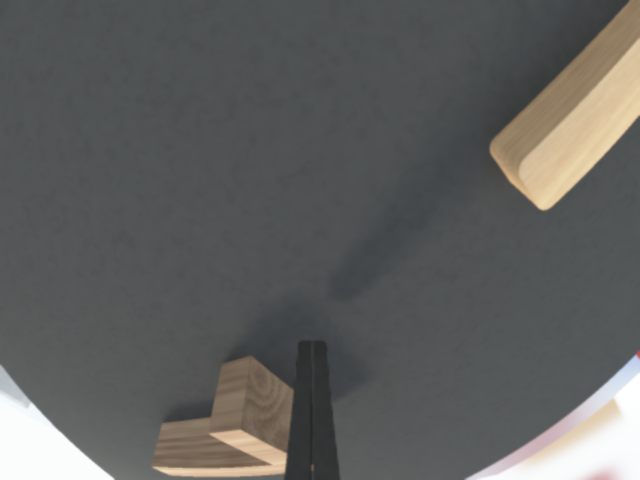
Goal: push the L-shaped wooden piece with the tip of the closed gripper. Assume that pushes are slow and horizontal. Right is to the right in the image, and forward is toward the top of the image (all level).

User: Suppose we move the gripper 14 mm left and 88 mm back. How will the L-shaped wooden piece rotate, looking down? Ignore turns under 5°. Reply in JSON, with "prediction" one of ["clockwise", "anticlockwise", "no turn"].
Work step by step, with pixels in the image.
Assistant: The push goes from (312, 347) to (290, 437).
In the image, it goes mostly down.
The center of mass is at (234, 439). Projected to the push's height, it's at (235, 432).
The push's line passes right of the center of mass.
Pushing down, right of the center of mass, turns it clockwise.
Answer: {"prediction": "clockwise"}

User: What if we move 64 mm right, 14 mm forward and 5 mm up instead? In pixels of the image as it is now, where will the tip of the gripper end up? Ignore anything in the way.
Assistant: (503, 319)
